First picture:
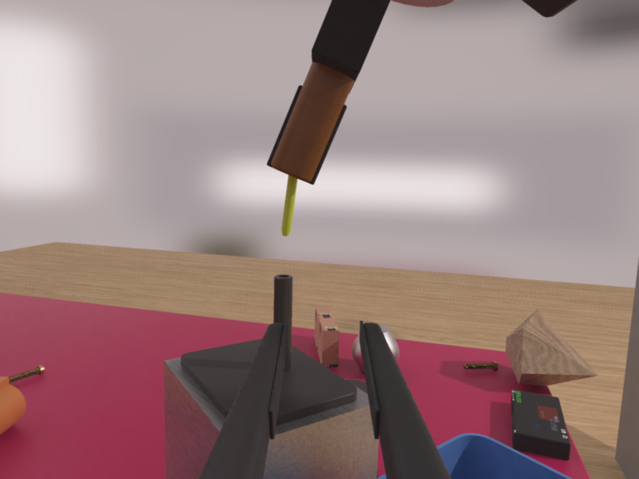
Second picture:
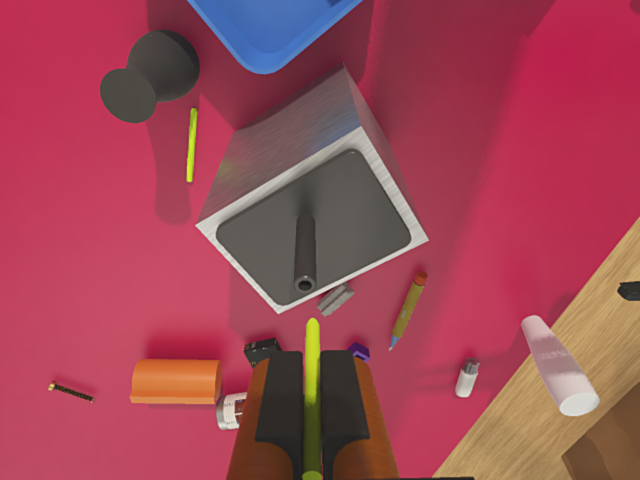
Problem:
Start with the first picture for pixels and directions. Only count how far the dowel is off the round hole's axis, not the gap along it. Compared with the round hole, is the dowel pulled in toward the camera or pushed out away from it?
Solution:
Pulled in

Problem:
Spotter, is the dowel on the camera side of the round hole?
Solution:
Yes

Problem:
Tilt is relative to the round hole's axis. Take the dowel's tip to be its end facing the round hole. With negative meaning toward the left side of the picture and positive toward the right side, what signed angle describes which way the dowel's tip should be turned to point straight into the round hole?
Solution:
+6°
